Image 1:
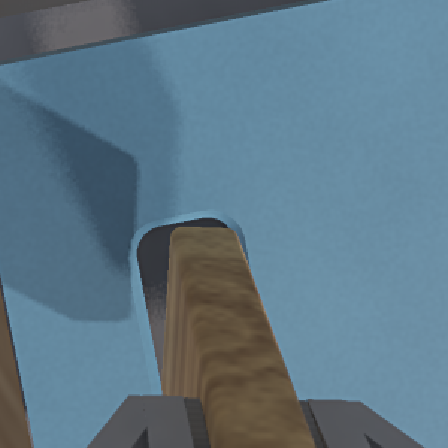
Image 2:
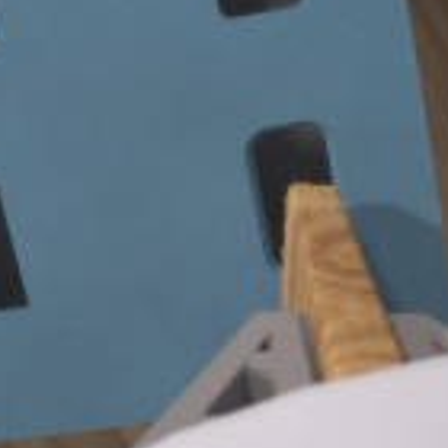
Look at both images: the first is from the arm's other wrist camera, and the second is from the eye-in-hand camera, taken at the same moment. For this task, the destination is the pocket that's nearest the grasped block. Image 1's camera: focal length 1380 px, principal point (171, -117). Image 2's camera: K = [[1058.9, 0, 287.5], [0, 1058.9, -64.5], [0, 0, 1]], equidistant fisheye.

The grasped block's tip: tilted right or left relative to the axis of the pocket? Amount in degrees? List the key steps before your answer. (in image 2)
Tip at (308, 245)
30 mm back along its center line: (332, 335)
If it were straight, that would be at (328, 336)
The difference has a component of 4.1 px right
At about 8.66 px/mm, that's 4.1 / 8.66 = 0.5 mm
Its rear end leans asin(0.5 / 30) = 1° that way, so its tip points left
Final answer: Left, 1°
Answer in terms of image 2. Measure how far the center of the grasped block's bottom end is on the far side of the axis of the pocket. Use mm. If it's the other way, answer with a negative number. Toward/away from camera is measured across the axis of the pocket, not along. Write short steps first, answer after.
Image 2: tip at (308, 245), pocket at (299, 203)
Image 1: tip at (199, 311), pocket at (199, 321)
Let g be the gap along the axis, d the offset away from image 2's camera, and s the offset to the right in image 2
s ≈ 0.0 mm
In image 2 it looks 6.2 mm out along the axis: 0.33 g + 0.94 d = 6.2
In image 1 it looks -1.0 mm out along the axis: 0.38 g - 0.92 d - 0.06 s = -1.0
Solving: g = 7.2 mm, d = 4.1 mm
Final answer: 4.1
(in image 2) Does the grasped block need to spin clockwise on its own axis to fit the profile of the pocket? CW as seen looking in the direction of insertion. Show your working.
Across its tip, its midline runs from (287, 244) to (329, 245)
Matched to the pocket, that would run from (288, 249) to (329, 240)
So it's rolled about 14° clockwise
Final answer: No
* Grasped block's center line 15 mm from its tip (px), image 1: (213, 371)
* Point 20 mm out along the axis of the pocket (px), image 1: (221, 401)
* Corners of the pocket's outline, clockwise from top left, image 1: (132, 235), (230, 215), (264, 406), (169, 427)
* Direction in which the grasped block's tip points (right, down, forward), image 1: [-0.07, -0.07, 0.99]
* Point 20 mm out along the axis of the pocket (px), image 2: (310, 252)
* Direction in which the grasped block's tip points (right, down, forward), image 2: [-0.07, -0.07, 0.99]
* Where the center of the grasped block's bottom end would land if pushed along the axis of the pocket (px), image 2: (305, 227)
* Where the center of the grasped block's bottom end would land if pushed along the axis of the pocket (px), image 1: (192, 287)
